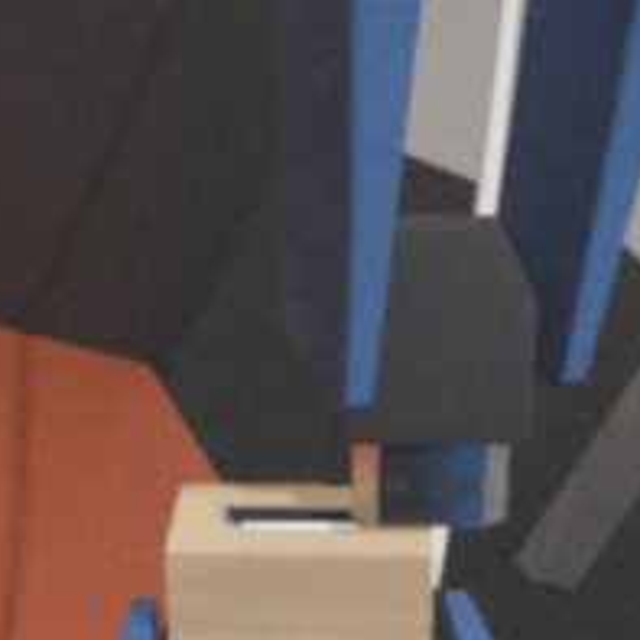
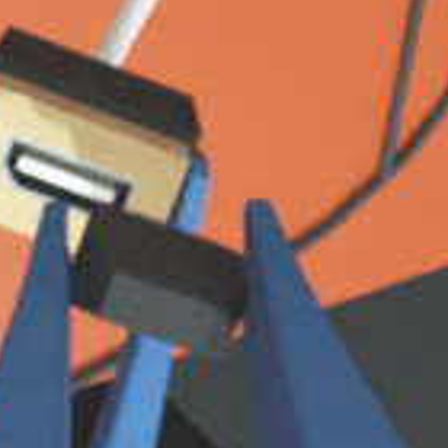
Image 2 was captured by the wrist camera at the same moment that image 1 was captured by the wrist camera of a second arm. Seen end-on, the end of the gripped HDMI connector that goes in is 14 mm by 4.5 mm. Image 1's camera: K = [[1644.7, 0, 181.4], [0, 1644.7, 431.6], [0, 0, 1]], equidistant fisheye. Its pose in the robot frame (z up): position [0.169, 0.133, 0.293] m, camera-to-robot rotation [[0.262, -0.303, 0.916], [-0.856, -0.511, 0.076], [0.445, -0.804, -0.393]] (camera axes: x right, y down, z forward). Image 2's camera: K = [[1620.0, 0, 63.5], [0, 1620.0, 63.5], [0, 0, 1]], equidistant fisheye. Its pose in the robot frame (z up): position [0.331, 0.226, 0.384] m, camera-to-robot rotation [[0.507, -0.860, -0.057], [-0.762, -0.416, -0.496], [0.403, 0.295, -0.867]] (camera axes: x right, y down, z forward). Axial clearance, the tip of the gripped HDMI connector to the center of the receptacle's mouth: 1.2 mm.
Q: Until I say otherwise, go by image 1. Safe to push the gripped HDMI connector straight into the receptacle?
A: Not yet. Shift the gripped HDMI connector 12 mm to the left and 2 mm further from the camera. Then slide it straight in.
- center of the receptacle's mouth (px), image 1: [302, 518]
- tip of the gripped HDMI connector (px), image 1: [428, 518]
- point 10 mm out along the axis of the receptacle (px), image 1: [302, 419]
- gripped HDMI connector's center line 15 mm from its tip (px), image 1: [433, 365]
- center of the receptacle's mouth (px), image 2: [65, 182]
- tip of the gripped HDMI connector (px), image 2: [156, 238]
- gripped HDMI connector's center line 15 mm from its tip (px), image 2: [157, 275]
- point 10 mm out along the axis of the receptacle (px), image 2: [62, 201]
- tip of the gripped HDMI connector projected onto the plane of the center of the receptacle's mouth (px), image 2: [156, 236]
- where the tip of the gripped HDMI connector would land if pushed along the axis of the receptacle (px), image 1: [428, 530]
